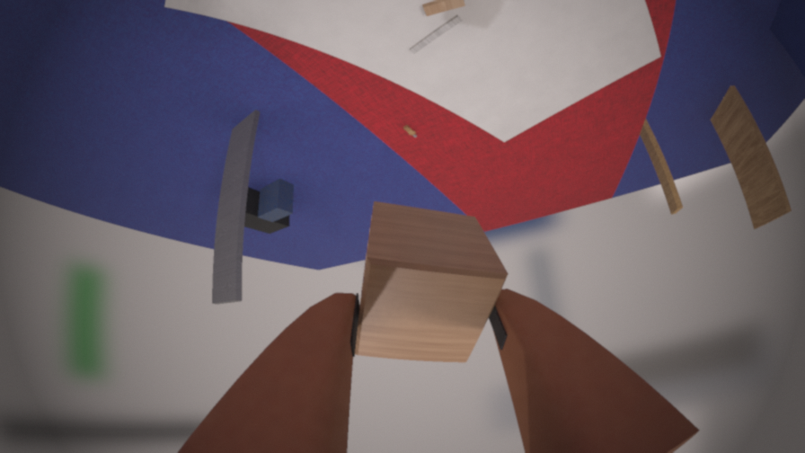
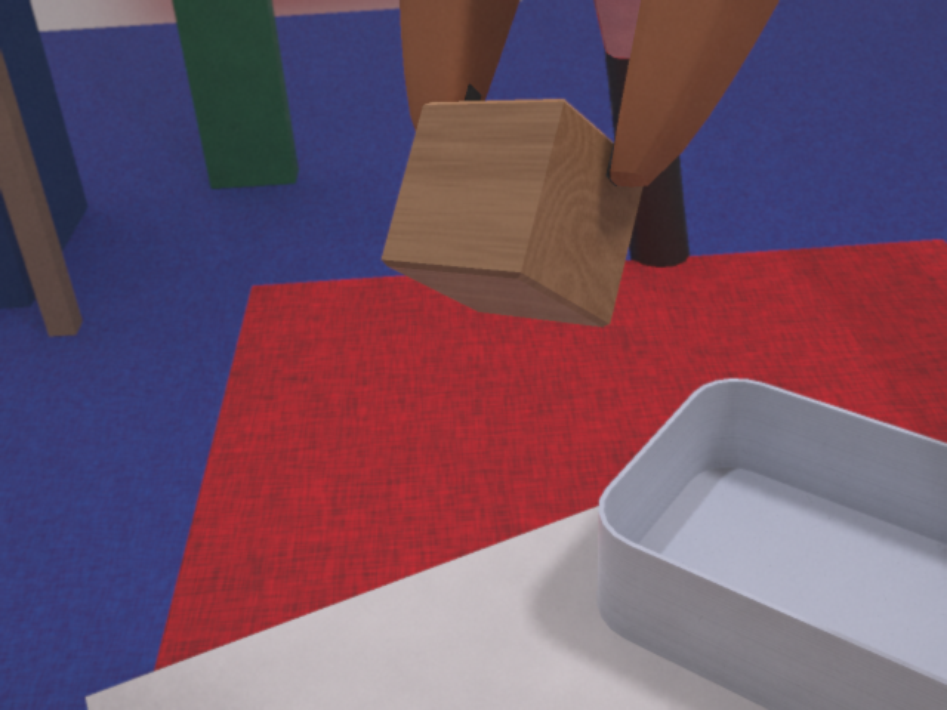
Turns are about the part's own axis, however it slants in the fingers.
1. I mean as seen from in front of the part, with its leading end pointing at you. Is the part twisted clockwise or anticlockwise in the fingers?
Anticlockwise
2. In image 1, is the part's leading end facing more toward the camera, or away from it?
Away
